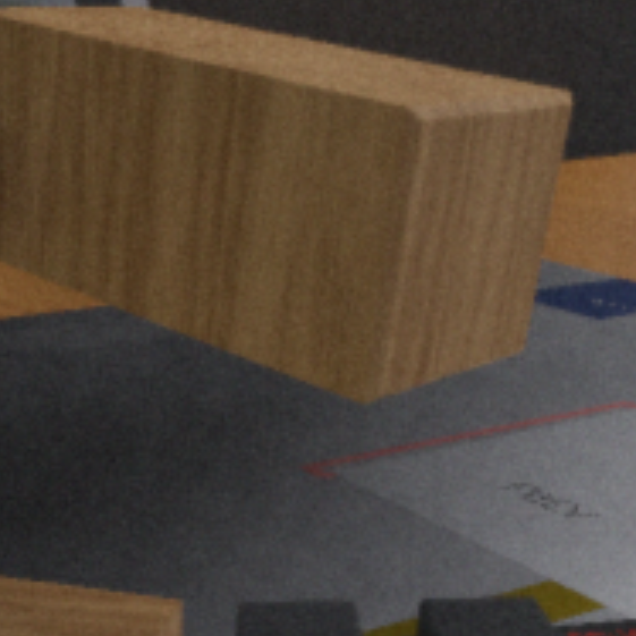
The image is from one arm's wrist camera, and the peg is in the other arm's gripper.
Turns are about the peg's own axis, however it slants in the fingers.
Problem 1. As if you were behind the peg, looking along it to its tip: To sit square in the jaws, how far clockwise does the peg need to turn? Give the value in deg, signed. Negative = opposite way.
14
